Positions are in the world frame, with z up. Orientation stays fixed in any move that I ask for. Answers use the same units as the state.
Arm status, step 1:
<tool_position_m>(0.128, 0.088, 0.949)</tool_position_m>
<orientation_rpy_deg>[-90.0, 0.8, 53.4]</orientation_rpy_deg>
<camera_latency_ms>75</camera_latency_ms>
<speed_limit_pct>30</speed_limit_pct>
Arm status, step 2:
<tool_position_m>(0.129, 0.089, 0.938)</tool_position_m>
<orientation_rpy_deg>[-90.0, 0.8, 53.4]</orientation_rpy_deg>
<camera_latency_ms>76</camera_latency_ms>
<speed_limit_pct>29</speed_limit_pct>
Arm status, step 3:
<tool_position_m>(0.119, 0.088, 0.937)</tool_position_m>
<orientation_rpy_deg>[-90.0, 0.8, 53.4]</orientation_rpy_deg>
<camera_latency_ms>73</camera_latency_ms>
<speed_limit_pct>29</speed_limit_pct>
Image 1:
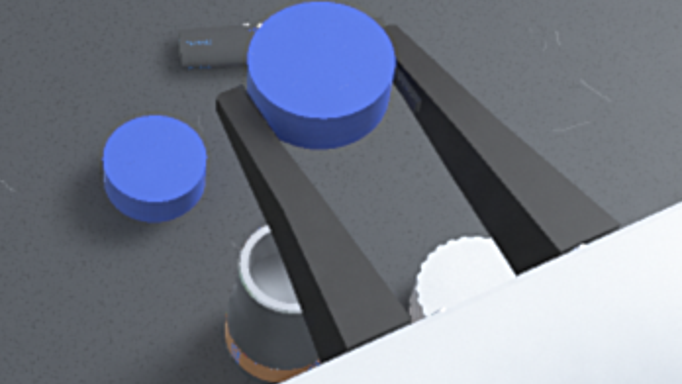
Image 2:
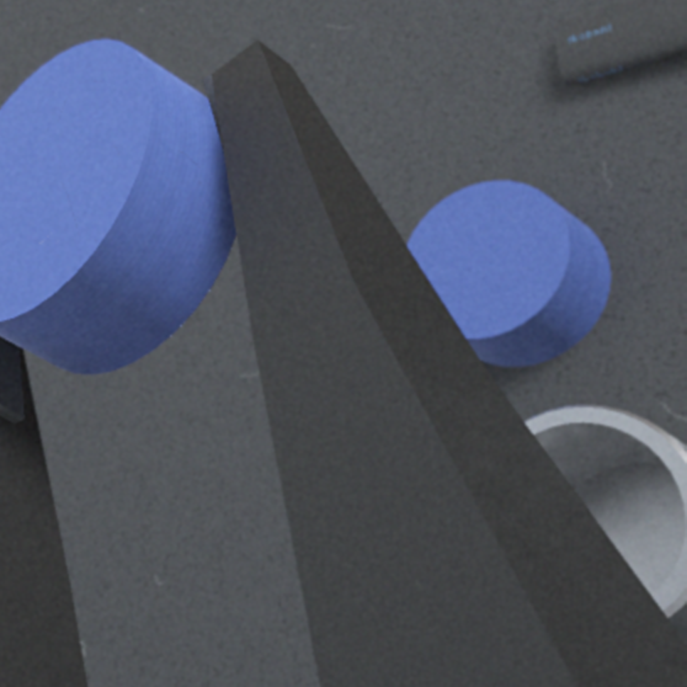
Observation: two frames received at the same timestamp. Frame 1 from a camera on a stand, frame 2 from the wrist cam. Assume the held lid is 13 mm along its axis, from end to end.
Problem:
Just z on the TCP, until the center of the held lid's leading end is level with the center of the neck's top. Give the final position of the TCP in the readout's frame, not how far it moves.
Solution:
(0.119, 0.088, 0.852)
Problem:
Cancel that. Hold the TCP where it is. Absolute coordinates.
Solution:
(0.119, 0.088, 0.937)
